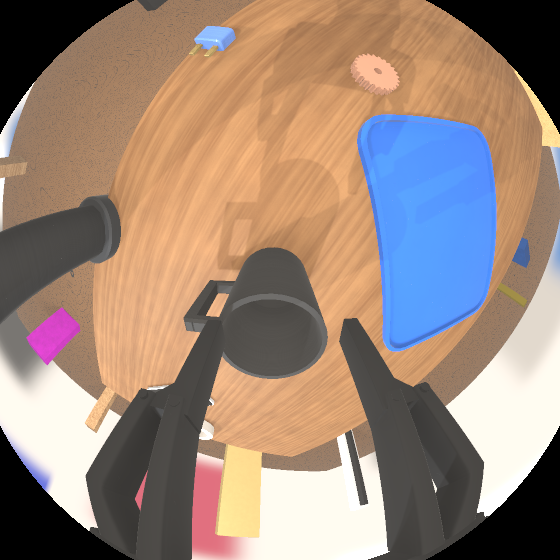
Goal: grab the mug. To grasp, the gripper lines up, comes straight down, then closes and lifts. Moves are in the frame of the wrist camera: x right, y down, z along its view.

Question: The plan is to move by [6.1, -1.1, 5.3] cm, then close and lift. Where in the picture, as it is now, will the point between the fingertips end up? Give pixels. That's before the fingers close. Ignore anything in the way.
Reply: [351, 302]

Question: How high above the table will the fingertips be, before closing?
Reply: 5.3 cm

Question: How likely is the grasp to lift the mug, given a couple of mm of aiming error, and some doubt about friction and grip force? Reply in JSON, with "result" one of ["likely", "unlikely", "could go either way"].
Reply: {"result": "unlikely"}

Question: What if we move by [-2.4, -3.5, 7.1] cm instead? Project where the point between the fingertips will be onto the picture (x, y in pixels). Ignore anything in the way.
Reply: [255, 276]

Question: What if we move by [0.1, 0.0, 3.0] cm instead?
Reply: [283, 322]

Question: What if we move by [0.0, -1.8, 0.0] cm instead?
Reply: [283, 302]

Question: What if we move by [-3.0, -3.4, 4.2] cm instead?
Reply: [245, 276]

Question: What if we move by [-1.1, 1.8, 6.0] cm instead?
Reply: [269, 334]

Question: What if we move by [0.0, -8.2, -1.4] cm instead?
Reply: [283, 186]

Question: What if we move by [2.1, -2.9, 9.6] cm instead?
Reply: [300, 282]
